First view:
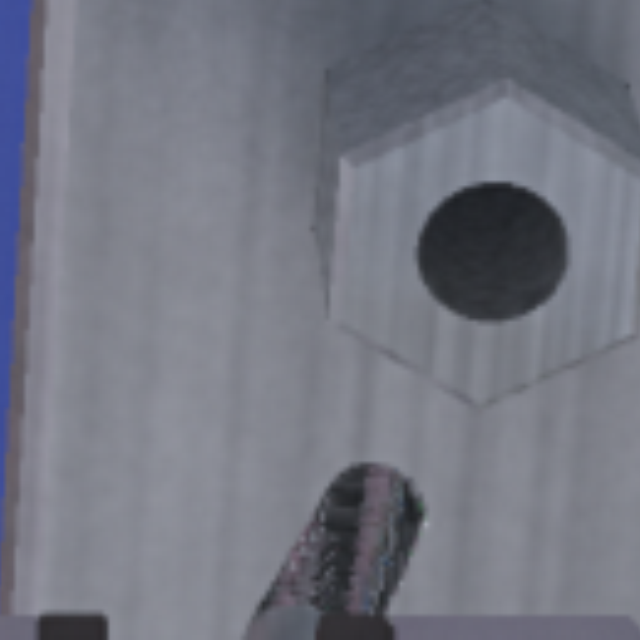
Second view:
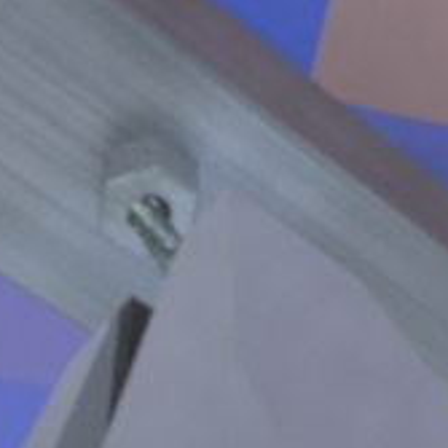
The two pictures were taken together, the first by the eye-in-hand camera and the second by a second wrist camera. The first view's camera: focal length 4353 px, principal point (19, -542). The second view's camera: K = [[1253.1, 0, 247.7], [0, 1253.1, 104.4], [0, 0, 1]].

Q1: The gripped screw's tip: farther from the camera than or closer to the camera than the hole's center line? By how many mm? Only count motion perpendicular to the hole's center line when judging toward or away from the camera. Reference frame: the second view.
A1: 5.7 mm closer
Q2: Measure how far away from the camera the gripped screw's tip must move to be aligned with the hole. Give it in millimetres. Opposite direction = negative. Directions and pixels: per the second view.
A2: 5.7
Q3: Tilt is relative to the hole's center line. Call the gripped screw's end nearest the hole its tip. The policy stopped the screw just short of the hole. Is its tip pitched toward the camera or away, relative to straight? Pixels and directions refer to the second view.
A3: Its tip is pitched away from the camera.
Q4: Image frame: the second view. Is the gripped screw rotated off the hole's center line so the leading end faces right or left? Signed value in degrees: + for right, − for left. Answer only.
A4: -18
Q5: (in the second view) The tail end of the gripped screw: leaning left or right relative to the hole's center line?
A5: right
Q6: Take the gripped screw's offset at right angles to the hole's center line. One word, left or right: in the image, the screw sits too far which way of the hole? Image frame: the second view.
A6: left
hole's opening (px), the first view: (493, 252)
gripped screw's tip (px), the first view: (374, 512)
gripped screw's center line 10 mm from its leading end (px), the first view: (316, 623)
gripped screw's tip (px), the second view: (142, 210)
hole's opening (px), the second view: (148, 214)
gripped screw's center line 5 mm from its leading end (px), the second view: (159, 236)
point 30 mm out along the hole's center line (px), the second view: (153, 422)
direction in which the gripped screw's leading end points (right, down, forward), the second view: [-0.38, -0.38, 0.84]
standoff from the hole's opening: 8.3 mm
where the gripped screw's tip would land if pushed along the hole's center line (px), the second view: (141, 164)
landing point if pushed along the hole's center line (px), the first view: (352, 374)
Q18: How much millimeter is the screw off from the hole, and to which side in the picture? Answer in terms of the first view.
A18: 4.8 mm to the left
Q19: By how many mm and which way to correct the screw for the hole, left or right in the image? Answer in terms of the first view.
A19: 4.8 mm right
